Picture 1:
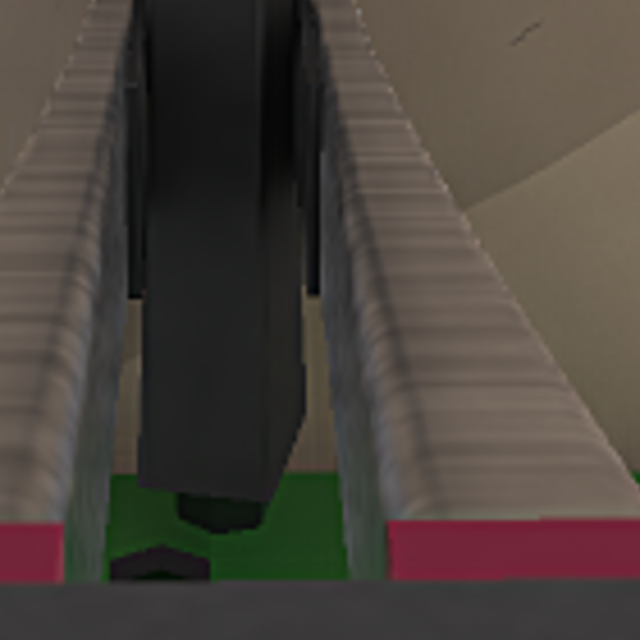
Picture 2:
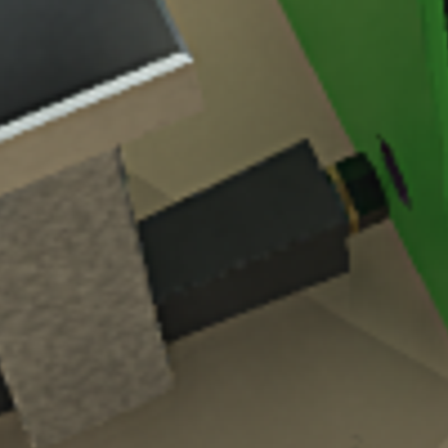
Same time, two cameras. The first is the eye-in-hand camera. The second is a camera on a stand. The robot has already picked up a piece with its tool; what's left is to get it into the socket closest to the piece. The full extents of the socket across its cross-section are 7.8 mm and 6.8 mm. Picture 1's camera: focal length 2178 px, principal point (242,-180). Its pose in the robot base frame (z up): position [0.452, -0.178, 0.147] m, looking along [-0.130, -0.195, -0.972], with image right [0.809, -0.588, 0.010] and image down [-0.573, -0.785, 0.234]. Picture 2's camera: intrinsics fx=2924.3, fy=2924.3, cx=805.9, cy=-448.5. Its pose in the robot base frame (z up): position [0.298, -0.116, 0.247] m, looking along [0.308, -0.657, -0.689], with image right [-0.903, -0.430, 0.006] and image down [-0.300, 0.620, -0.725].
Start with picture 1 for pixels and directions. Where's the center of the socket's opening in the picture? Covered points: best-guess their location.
(159,576)
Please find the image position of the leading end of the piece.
(224,510)
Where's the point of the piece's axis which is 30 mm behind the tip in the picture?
(222,106)
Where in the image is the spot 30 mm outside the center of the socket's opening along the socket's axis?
(155,158)
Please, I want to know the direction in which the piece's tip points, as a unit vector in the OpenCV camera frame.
[0.00, 0.97, 0.22]
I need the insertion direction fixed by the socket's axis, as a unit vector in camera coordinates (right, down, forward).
[0.00, 0.97, 0.23]
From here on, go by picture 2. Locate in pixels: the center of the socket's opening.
(395,173)
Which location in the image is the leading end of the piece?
(376,184)
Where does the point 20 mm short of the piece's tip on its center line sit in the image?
(179,271)
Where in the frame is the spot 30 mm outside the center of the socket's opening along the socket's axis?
(86,306)
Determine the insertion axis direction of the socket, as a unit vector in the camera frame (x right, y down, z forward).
[0.88, -0.33, 0.35]
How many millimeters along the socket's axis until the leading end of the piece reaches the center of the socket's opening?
0.7 mm
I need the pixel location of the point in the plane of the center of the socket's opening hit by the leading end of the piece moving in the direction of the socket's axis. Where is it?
(383,181)
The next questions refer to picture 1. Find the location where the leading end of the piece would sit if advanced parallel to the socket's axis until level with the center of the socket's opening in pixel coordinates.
(224,519)
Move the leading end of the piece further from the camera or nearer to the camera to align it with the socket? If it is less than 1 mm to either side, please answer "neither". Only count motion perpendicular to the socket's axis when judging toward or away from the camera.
Nearer
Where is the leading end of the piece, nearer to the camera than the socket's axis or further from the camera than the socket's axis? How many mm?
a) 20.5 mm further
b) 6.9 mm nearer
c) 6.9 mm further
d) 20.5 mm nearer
c
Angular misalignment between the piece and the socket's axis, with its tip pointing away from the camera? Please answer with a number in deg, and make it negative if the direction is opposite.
-1
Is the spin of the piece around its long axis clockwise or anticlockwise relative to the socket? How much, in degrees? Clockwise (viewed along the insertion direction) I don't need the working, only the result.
Clockwise, 13°
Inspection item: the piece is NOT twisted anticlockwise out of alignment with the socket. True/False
True
